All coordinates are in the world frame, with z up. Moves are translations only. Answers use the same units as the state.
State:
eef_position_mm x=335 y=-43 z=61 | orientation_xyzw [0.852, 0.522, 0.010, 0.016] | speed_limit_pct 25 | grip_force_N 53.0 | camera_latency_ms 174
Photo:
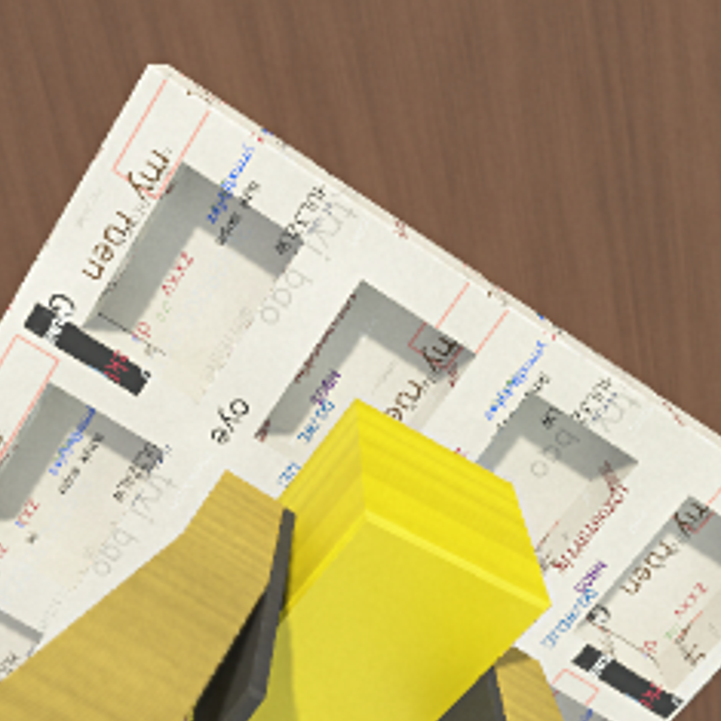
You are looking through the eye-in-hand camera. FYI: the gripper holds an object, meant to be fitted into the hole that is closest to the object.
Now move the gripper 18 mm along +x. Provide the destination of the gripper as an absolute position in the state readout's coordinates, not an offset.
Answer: x=353 y=-43 z=61
